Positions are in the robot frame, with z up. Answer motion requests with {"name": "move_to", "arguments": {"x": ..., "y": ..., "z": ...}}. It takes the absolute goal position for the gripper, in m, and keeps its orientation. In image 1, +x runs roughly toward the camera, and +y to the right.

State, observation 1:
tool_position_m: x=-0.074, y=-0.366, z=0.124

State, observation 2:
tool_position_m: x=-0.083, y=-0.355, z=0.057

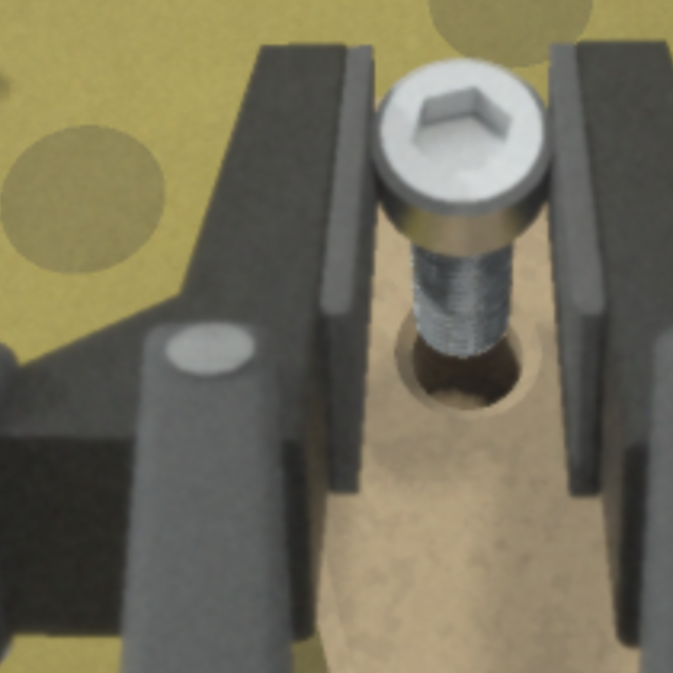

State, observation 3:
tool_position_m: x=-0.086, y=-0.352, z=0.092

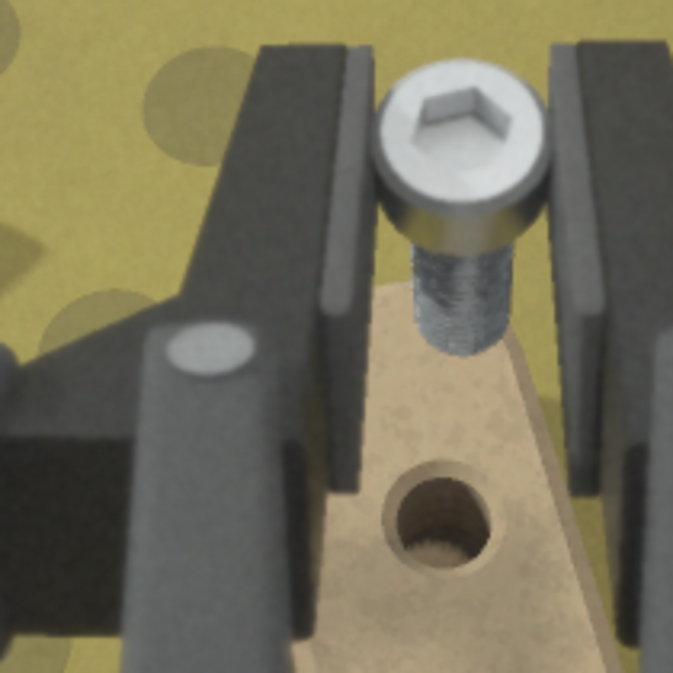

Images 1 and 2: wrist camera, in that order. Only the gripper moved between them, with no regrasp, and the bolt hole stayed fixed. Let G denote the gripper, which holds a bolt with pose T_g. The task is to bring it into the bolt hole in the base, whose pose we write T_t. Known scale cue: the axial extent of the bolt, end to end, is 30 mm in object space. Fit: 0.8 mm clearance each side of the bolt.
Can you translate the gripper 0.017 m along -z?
{"name": "move_to", "arguments": {"x": -0.086, "y": -0.352, "z": 0.075}}
